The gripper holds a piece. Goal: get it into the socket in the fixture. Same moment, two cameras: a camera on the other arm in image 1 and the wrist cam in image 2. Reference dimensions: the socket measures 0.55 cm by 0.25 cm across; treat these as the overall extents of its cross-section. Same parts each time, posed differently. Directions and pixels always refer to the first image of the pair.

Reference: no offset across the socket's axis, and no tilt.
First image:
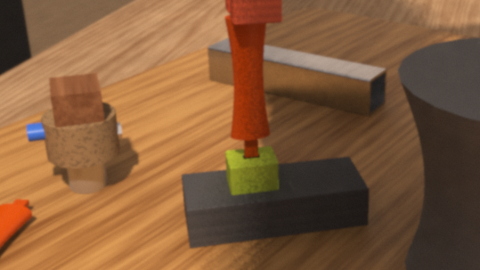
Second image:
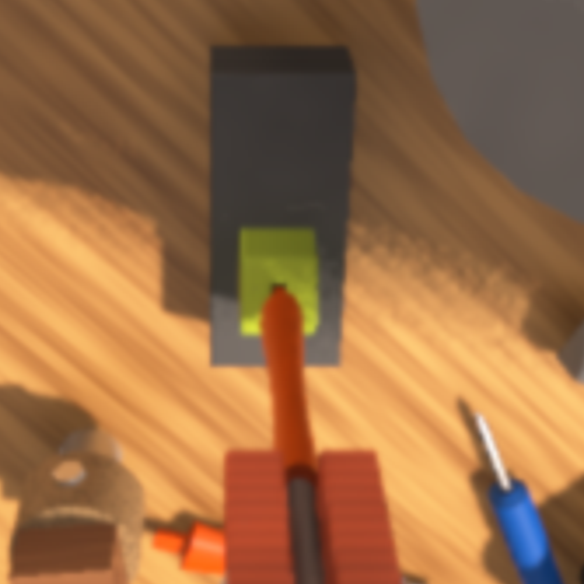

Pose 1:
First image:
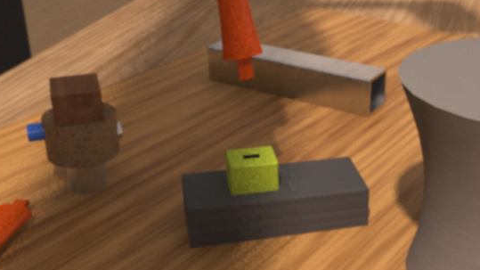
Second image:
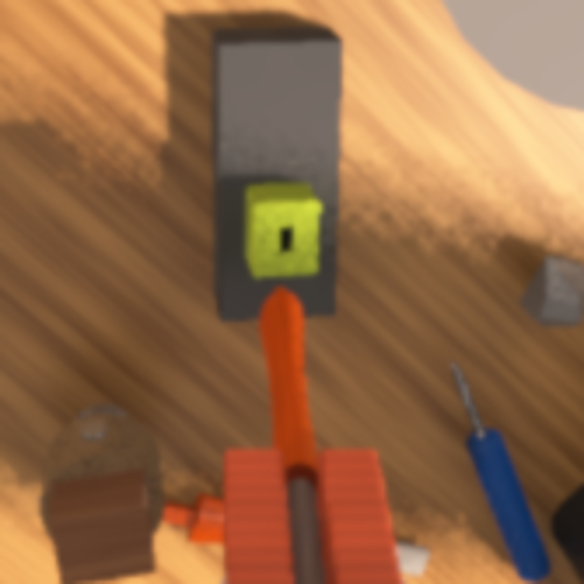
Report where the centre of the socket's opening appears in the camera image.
(251, 156)
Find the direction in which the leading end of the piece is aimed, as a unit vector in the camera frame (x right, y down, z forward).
[0.13, 0.93, 0.35]
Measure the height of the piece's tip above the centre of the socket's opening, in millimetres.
28.0 mm

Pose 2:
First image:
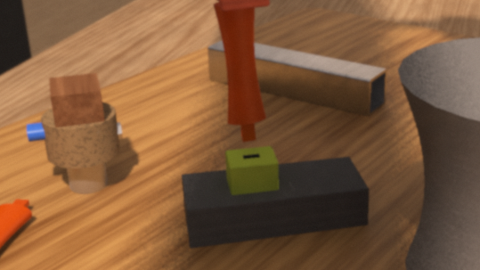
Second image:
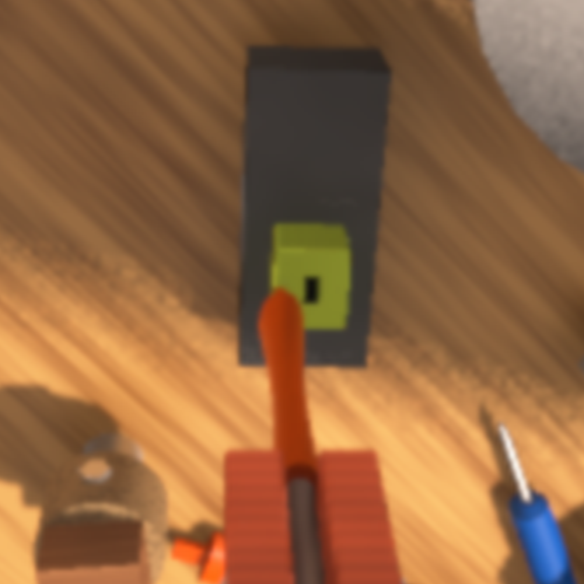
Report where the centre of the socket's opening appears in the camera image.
(251, 156)
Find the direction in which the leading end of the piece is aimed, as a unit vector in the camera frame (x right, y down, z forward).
[0.04, 0.90, 0.43]
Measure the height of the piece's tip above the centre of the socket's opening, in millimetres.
3.4 mm

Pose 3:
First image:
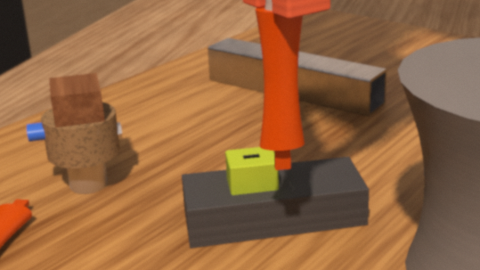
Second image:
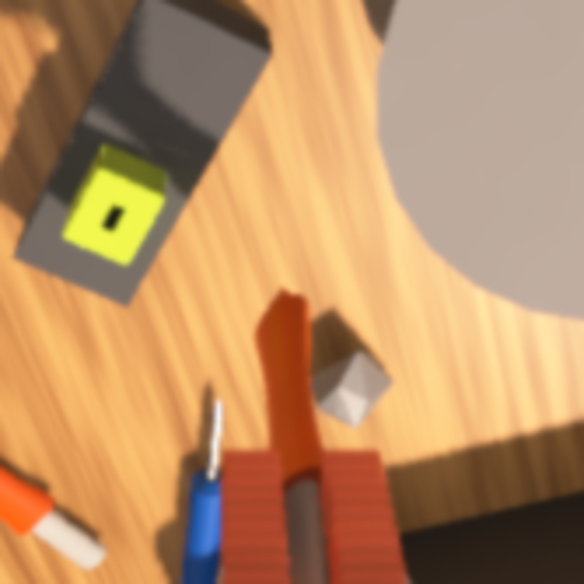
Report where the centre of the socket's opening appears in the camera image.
(251, 156)
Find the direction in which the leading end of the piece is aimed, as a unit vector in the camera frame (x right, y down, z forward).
[-0.02, 0.91, 0.42]
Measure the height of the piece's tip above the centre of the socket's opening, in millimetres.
11.7 mm

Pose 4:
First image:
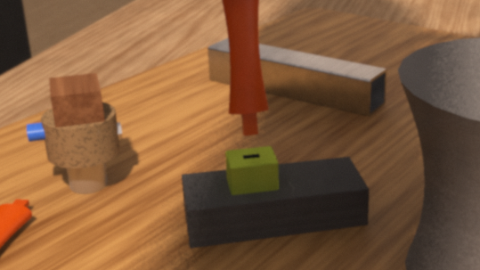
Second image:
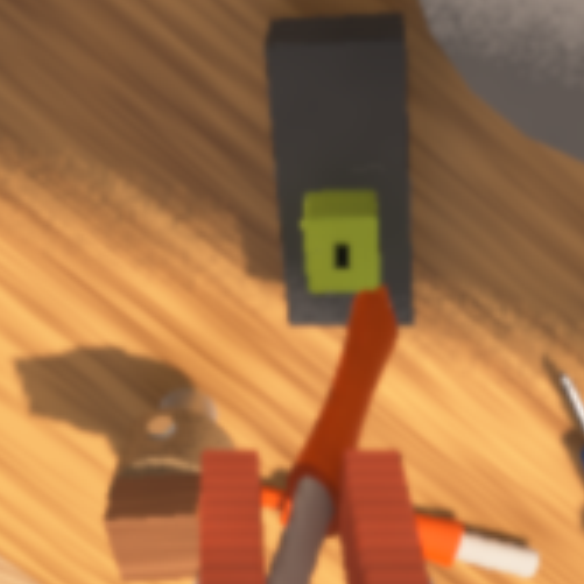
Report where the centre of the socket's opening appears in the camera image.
(251, 156)
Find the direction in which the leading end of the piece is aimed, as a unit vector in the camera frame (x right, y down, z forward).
[0.04, 0.97, 0.23]
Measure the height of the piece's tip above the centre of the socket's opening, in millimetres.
12.4 mm

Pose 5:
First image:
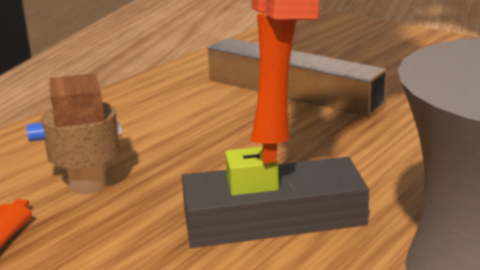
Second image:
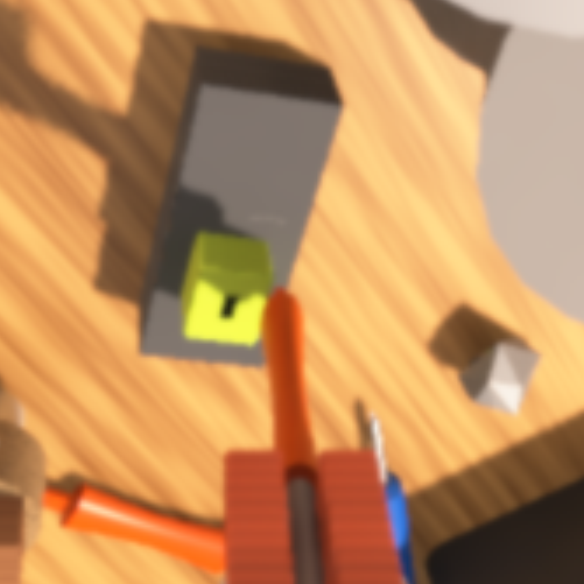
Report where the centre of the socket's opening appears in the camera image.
(251, 156)
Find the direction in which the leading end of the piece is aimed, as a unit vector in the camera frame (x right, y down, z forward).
[-0.09, 0.95, 0.31]
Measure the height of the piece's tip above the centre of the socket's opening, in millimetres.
1.5 mm
